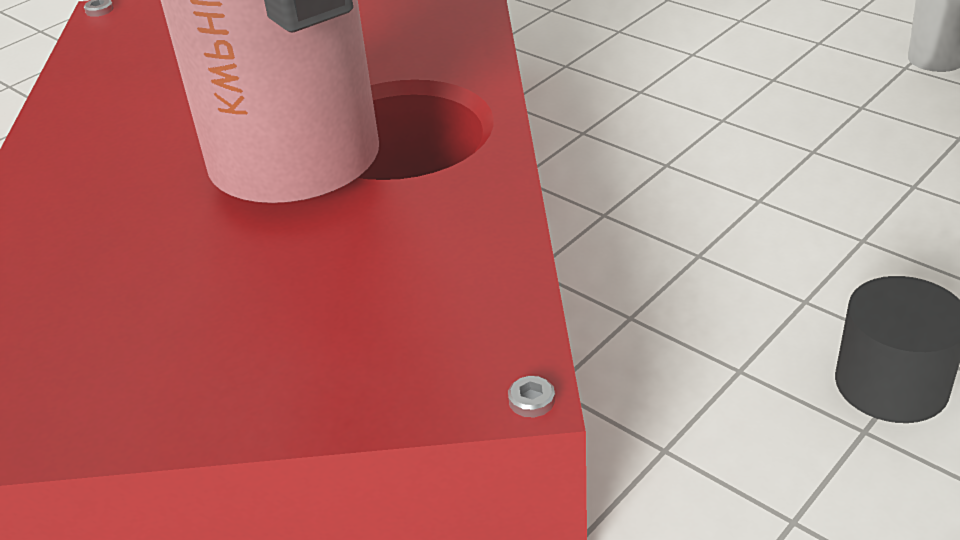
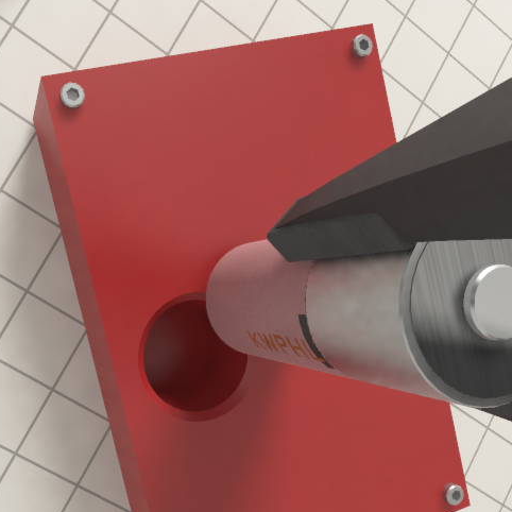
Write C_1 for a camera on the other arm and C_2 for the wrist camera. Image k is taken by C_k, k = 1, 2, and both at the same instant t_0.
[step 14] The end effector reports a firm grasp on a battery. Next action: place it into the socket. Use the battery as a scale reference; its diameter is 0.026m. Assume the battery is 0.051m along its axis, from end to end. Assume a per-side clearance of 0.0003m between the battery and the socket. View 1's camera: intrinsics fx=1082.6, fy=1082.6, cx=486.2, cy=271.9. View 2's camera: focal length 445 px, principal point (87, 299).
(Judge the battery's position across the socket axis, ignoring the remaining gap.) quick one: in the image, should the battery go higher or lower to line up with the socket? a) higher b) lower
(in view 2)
b
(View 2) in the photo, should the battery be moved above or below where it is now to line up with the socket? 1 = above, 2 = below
2
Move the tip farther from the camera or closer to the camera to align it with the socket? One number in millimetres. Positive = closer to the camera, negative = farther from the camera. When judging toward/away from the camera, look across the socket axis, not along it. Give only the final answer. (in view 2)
10.6
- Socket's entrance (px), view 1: (399, 126)
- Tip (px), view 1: (293, 154)
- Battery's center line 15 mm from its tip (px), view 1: (275, 65)
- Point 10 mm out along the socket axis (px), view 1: (391, 70)
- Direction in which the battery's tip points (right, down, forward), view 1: [0.07, 0.77, 0.63]
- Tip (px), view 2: (256, 298)
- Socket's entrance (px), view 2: (200, 356)
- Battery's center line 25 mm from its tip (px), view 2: (337, 299)
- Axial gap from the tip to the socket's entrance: 2.7 mm
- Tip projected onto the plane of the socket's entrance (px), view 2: (250, 298)
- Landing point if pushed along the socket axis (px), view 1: (297, 169)
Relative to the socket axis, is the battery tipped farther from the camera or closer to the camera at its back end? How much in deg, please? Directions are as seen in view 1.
0°
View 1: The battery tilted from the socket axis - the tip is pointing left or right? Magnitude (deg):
0°
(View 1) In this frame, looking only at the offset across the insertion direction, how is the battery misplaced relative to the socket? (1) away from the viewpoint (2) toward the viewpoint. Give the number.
2
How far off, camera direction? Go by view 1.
7.9 mm too close to the camera.
